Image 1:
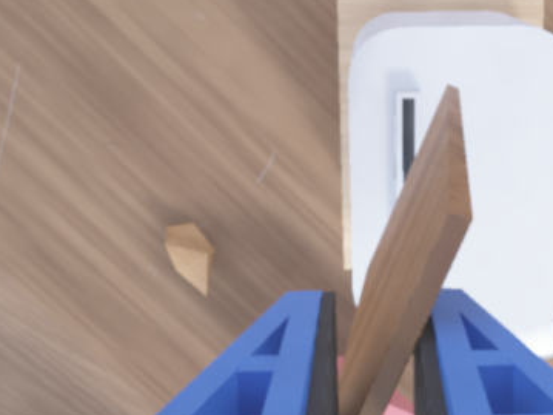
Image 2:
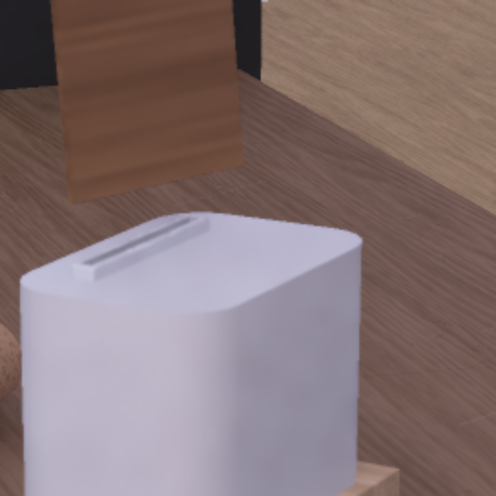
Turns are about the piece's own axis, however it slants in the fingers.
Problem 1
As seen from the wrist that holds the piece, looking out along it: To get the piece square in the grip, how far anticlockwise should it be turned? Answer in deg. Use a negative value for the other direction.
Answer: 23
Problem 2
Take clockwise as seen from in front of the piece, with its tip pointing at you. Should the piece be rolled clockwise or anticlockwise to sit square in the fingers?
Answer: clockwise
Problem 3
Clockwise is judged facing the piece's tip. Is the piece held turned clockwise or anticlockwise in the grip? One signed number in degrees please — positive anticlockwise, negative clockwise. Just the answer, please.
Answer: 23
